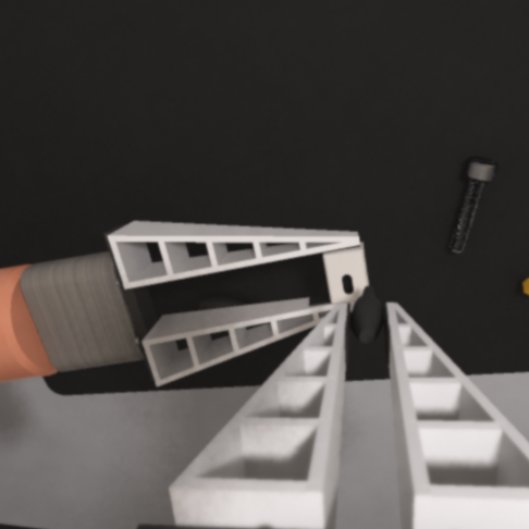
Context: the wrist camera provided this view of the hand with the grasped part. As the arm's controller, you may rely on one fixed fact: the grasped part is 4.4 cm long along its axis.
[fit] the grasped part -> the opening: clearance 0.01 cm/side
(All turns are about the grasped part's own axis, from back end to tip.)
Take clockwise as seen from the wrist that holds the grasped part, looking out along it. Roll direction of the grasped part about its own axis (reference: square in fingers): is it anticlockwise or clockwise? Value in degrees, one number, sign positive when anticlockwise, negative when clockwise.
-17
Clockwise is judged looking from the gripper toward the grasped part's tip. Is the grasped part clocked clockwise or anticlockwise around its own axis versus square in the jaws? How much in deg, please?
Clockwise, 17°
